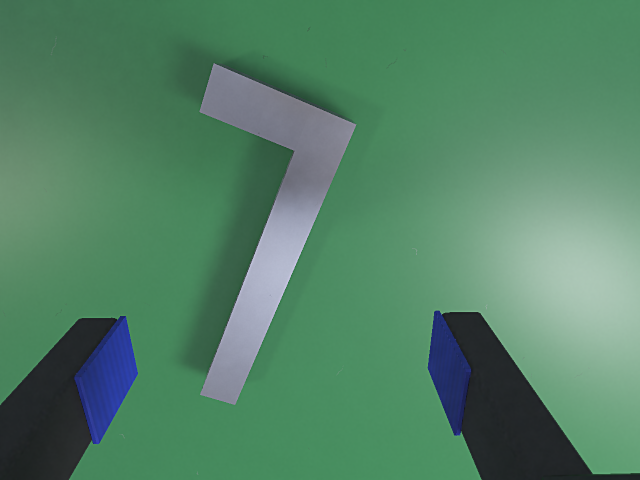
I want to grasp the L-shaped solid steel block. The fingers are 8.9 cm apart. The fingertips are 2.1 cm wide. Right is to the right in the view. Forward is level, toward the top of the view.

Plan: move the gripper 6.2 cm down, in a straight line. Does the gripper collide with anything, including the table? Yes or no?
No

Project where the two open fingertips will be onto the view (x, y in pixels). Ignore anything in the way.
[188, 257] and [392, 255]

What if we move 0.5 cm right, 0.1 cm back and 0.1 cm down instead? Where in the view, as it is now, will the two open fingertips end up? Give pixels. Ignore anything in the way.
[149, 345] and [444, 339]

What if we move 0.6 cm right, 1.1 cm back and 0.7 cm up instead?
[149, 390] and [451, 384]

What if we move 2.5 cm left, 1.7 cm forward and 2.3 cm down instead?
[75, 261] and [344, 258]

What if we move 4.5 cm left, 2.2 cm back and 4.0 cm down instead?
[68, 331] and [289, 327]
